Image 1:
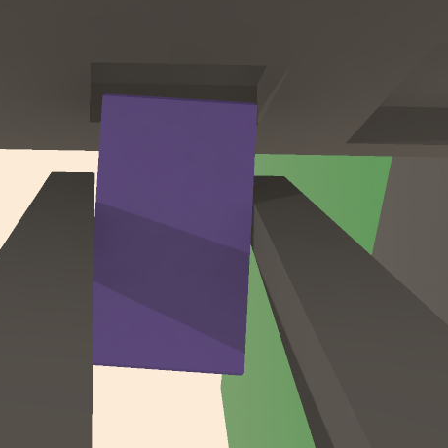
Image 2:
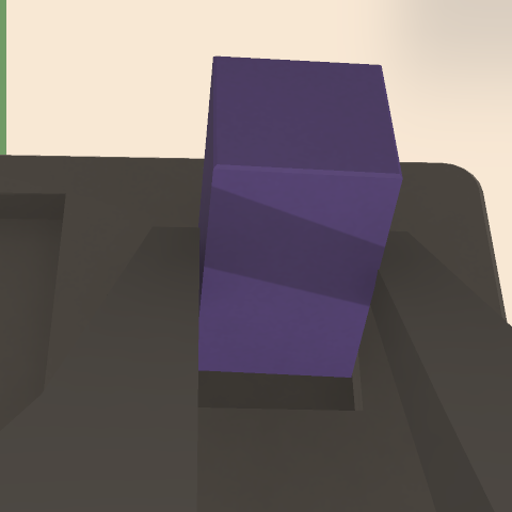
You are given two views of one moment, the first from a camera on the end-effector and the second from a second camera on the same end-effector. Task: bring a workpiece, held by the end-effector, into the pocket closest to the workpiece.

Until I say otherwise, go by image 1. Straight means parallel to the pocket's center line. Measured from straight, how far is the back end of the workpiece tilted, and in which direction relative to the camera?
8°, away from the camera
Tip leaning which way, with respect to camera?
Toward the camera.
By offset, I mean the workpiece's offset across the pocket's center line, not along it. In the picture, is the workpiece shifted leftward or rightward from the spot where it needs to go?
It's shifted leftward.
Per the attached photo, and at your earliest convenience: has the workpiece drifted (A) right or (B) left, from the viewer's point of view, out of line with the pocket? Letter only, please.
B
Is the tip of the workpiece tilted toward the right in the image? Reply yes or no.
yes
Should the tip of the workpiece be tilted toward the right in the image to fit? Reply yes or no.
no
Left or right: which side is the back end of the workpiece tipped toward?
Left
